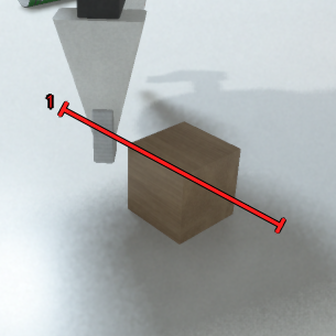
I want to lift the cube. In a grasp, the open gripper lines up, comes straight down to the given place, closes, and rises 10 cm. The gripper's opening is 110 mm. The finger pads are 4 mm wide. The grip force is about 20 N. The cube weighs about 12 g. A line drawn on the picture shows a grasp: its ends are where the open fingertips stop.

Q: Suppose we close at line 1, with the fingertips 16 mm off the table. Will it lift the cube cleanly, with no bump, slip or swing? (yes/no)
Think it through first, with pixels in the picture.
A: Open fingertips: (63, 109) and (280, 225)
Way in: clear.
The fingers overlap it by 11 mm from their tips.
Width at the pads: 26 mm
Once gripped, the pads press on it head-on.
Weight: about 12 g
Center of mass: (181, 180), 0 mm horizontally from the middle of where it's gripped
The pads can hold that.
Answer: yes
